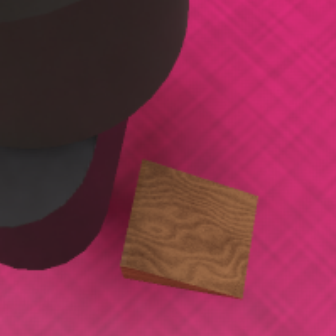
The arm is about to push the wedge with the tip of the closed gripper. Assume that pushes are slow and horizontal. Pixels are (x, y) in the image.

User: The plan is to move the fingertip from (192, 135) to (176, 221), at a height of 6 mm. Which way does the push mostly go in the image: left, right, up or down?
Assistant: down

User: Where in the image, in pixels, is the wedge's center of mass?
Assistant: (176, 229)

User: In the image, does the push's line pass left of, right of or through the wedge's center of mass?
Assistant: Through it

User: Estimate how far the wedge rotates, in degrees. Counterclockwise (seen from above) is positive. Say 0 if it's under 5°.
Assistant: 0
